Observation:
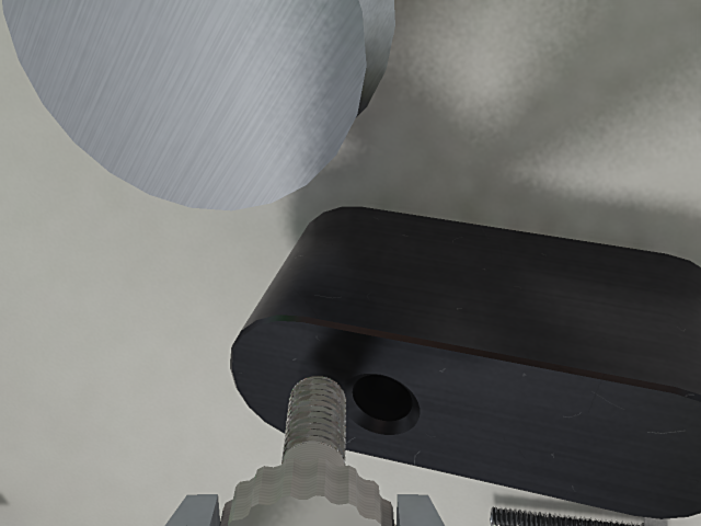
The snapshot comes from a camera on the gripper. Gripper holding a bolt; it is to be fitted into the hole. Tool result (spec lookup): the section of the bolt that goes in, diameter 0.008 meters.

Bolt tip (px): (317, 399)
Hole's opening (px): (379, 405)
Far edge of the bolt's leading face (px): (310, 421)
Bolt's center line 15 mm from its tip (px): (313, 468)
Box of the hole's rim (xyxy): [349, 381, 410, 427]
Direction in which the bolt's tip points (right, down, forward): [0.00, -0.40, 0.92]
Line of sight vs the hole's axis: 46°
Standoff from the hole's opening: 3.3 mm
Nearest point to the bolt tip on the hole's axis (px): (373, 421)
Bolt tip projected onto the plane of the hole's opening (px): (324, 383)
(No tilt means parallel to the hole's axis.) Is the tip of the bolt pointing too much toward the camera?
No
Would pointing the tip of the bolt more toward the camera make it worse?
No
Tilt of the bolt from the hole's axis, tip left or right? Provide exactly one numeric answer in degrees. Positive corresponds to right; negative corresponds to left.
-12
